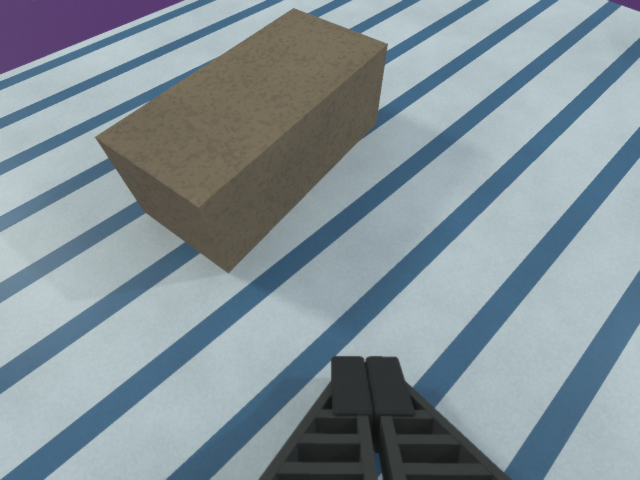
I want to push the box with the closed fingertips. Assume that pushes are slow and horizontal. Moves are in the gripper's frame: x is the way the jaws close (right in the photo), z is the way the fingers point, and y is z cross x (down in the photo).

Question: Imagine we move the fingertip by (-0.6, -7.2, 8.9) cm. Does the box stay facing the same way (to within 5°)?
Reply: No.

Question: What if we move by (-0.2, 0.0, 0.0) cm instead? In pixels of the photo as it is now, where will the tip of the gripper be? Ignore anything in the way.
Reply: (354, 374)

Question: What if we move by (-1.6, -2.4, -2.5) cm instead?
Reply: (284, 351)
